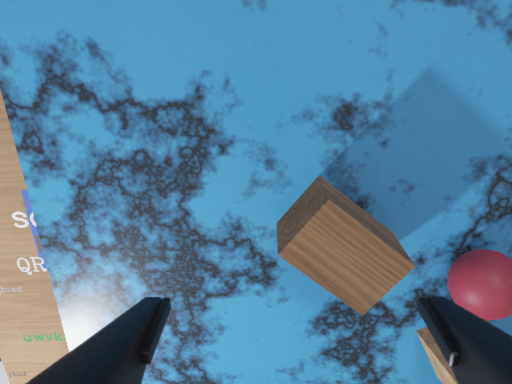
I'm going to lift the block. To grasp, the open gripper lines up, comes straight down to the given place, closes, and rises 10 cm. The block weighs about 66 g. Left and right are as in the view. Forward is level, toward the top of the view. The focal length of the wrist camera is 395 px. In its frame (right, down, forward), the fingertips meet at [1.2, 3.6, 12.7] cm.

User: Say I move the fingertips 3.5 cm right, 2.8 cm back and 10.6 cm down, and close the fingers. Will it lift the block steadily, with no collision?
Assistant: Yes.

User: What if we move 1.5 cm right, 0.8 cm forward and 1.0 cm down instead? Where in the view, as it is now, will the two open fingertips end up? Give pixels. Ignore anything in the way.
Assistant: [219, 265] and [454, 264]

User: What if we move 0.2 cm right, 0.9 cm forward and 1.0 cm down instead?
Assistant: [181, 261] and [415, 260]

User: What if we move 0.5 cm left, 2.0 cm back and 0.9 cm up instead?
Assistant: [153, 371] and [401, 373]
